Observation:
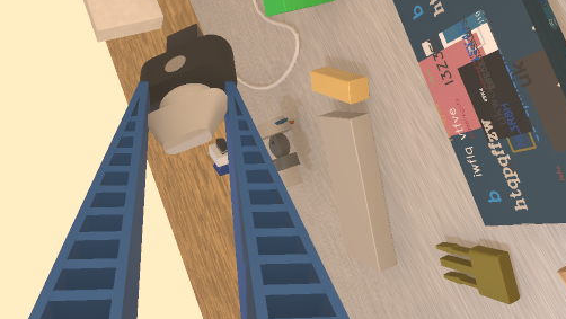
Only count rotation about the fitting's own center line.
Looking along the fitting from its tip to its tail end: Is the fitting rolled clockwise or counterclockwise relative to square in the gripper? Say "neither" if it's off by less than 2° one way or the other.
clockwise
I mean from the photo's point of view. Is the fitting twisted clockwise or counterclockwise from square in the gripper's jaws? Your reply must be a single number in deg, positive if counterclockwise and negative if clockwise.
27
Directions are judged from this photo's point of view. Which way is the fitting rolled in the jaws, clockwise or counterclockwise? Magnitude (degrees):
counterclockwise, 27°
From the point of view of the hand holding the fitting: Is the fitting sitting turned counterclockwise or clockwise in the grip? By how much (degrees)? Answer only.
counterclockwise, 27°
